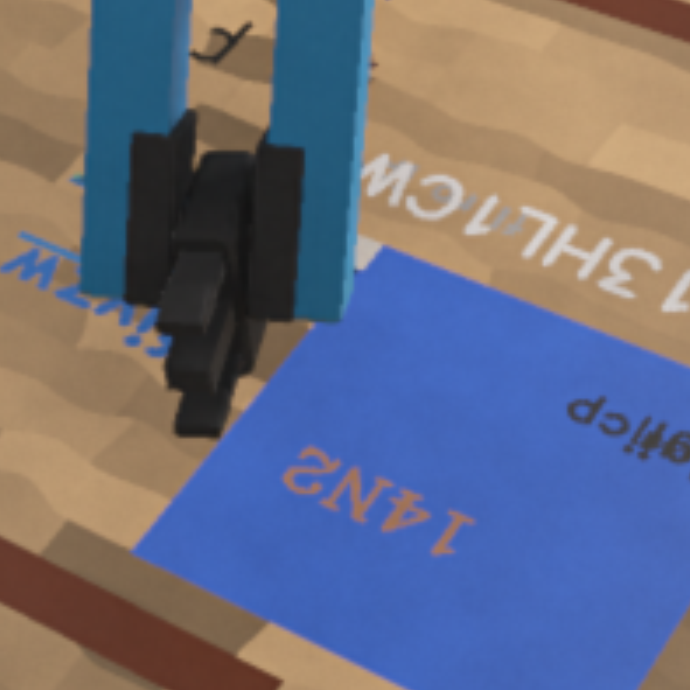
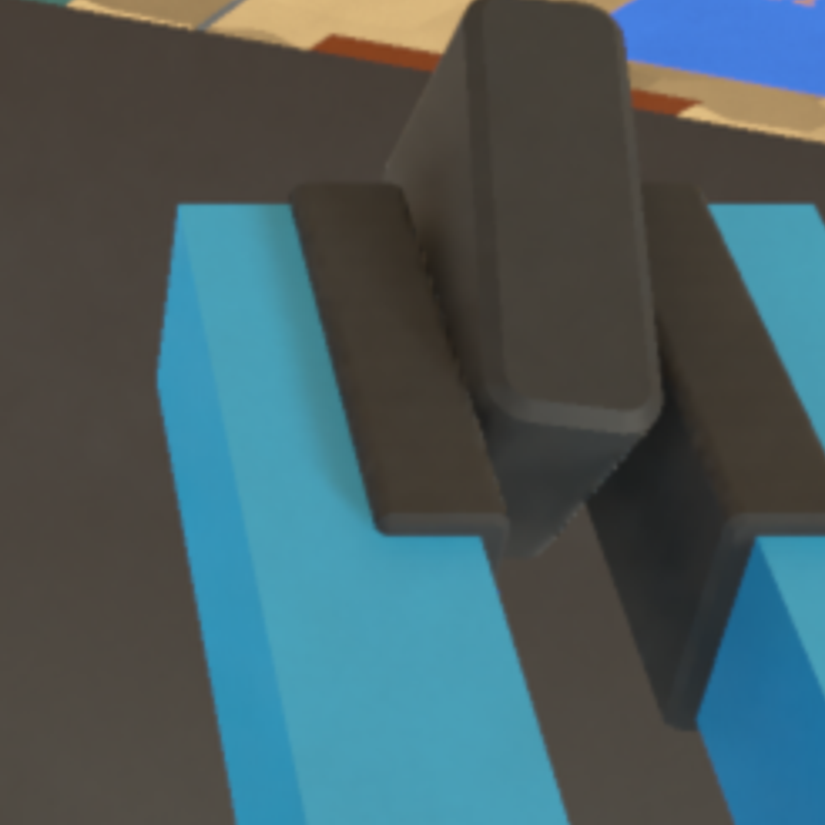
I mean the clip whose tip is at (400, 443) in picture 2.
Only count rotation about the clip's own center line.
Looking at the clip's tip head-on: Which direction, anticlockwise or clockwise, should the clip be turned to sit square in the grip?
clockwise

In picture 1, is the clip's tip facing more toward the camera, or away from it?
toward

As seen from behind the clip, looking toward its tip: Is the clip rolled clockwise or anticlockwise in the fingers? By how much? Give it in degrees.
7 deg clockwise

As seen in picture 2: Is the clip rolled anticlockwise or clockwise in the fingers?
clockwise

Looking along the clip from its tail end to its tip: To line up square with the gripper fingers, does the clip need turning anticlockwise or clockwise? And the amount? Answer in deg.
7 deg anticlockwise
